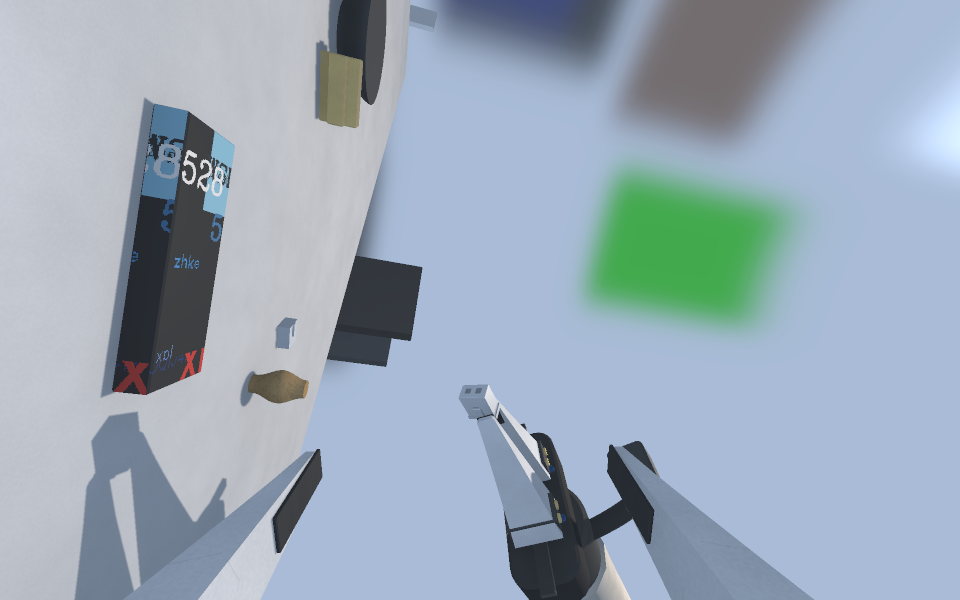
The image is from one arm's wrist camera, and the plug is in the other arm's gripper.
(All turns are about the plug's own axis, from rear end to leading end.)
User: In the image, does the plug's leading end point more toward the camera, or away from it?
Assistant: Toward
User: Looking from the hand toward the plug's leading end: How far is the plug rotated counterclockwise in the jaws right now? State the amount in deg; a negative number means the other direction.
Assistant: 18
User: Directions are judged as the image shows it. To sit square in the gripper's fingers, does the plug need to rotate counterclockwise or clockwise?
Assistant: Counterclockwise
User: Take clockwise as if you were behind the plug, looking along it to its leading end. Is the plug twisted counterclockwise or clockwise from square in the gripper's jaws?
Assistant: Counterclockwise
